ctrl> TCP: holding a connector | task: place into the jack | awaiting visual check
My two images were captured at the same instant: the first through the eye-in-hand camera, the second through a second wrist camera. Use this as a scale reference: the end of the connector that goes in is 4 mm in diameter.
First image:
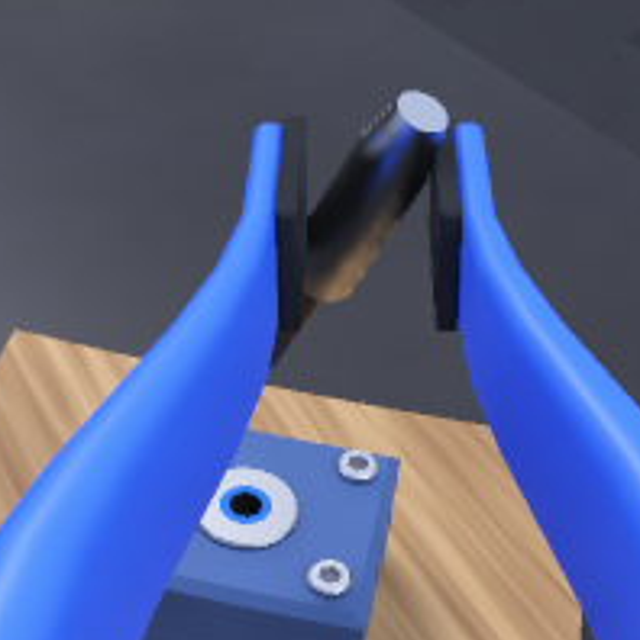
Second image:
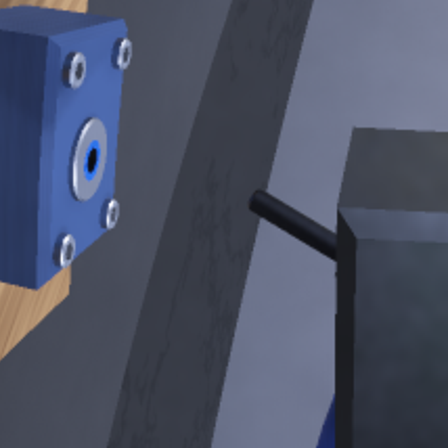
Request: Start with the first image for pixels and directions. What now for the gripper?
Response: Swing the connector's back end 18 deg left and 12 deg away from the camera, pivoting on its leading end. Shift the connector 1.1 mm left and 0.6 mm away from the camera. Then push it straight in.
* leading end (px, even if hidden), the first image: [264, 356]
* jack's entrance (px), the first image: [245, 504]
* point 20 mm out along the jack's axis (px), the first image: [251, 401]
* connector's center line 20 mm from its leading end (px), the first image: [327, 260]
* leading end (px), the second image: [252, 197]
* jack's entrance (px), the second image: [92, 160]
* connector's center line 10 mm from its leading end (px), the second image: [304, 229]
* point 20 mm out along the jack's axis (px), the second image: [203, 180]
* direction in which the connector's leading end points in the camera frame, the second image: [-0.86, -0.50, 0.06]
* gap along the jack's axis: 28.5 mm
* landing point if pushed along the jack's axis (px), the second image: [90, 167]
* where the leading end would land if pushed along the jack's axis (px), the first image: [254, 508]
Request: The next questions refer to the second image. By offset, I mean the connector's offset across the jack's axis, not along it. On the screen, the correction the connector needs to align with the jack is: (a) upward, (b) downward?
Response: (a) upward
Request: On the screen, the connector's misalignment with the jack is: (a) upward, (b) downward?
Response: (b) downward
